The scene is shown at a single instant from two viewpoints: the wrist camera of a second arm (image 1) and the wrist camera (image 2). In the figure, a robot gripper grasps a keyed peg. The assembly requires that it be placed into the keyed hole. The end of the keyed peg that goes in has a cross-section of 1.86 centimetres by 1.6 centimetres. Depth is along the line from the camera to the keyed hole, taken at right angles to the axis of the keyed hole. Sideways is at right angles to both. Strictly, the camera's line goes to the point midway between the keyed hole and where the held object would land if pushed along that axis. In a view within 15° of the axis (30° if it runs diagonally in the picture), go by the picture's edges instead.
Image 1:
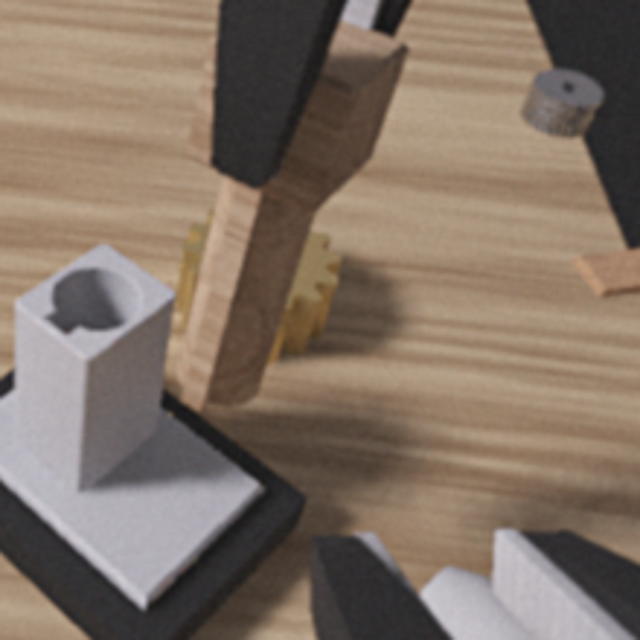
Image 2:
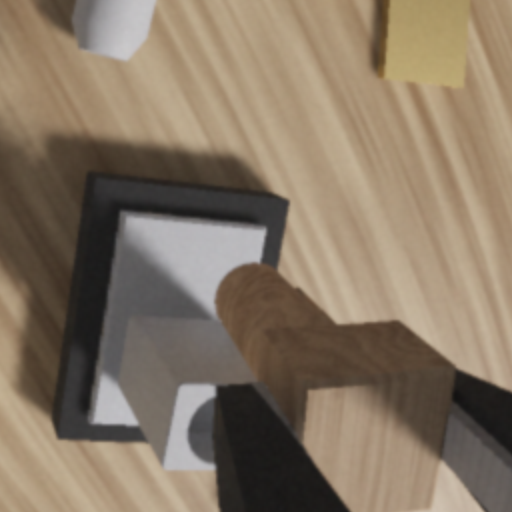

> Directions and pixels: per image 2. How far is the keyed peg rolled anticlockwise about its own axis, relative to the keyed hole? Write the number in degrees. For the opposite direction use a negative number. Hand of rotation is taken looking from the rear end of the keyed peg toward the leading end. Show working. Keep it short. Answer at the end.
Across its leading end, its midline runs from (208,300) to (293,296)
Matched to the keyed hole, that would run from (209,294) to (292,303)
So it's rolled about 9° anticlockwise
Answer: 9
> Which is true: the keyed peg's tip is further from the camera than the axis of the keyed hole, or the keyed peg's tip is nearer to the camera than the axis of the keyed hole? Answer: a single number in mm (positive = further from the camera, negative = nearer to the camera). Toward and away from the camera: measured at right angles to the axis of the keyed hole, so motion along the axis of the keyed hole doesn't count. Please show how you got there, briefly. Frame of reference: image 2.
Image 2: leading end at (251,298), keyed hole at (226,428)
Image 1: leading end at (218,375), keyed hole at (96,297)
Let g be the gap along the axis, d the offset away from image 2's camera, and s the offset to the right in image 2
s ≈ 23.2 mm
In image 2 it looks -18.5 mm out along the axis: 0.56 g + 0.82 d - 0.09 s = -18.5
In image 1 it looks -13.1 mm out along the axis: 0.7 g - 0.11 d - 0.7 s = -13.1
Solving: g = 1.2 mm, d = -20.8 mm
Answer: -20.8
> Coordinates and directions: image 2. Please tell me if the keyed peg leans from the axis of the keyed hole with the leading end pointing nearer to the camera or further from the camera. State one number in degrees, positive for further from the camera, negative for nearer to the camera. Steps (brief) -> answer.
If it were straight, the keyed peg would be seen about 28° from end-on
It's seen about 23° from end-on
Its rear end leans 28 - 23 = 5° nearer to the camera, so its leading end points further from the camera
Answer: 5
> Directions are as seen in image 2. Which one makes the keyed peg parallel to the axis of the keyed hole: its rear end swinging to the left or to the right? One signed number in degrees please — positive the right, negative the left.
6
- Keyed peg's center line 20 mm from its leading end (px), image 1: (241,294)
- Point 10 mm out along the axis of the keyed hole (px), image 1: (99,262)
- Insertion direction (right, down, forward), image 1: [-0.04, 0.73, 0.68]
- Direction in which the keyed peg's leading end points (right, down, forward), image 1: [-0.12, 0.79, 0.60]
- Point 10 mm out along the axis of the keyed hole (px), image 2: (242,449)
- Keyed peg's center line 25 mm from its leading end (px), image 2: (284,340)
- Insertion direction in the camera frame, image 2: [-0.16, -0.15, 0.98]
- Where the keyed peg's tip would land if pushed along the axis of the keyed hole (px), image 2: (249,297)
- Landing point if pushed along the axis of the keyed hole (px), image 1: (217,380)
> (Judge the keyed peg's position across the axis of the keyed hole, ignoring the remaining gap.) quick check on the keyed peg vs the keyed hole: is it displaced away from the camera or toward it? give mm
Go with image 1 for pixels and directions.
toward the camera, 17.3 mm
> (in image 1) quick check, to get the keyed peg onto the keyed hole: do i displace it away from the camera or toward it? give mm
away from the camera, 17.3 mm
